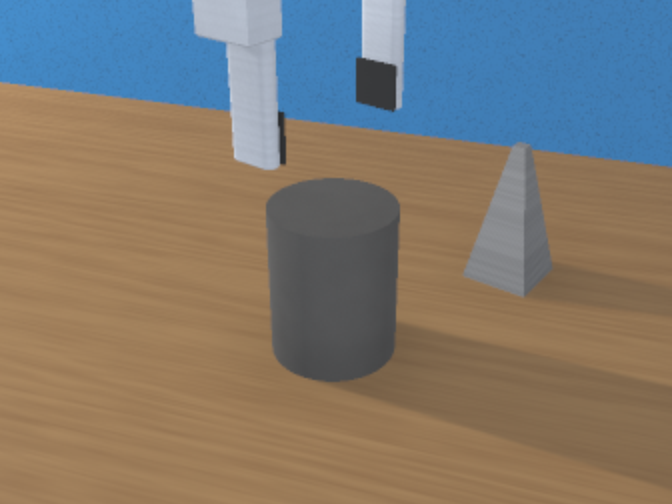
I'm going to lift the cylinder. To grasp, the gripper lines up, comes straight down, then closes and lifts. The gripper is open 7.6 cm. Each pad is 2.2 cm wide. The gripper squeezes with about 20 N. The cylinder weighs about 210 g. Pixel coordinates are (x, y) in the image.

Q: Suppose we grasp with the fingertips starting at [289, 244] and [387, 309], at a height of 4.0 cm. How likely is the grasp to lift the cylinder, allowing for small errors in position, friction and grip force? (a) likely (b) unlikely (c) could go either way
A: a
